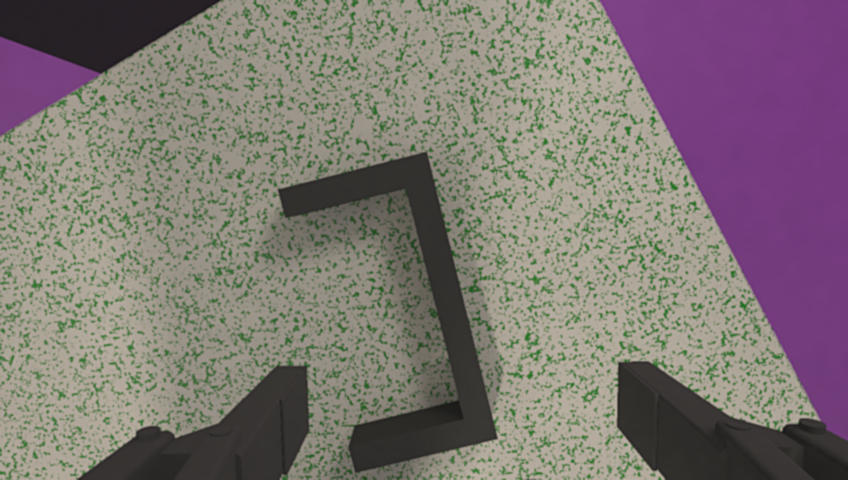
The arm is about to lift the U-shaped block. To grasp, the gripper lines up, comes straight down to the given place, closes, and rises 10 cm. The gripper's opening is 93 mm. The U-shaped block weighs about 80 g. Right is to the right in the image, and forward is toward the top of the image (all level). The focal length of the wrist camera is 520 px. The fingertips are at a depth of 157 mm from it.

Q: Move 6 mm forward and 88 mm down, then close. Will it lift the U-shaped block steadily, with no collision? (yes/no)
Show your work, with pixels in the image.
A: Open fingertips: (351, 311) and (549, 309)
Their height above the table: 31 mm
Way in: clear.
Between the pads: nothing. They close 6 mm short of it.
Answer: no

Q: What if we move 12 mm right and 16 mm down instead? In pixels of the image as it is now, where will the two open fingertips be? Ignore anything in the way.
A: (356, 379) and (636, 376)

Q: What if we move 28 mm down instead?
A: (326, 366) and (587, 363)
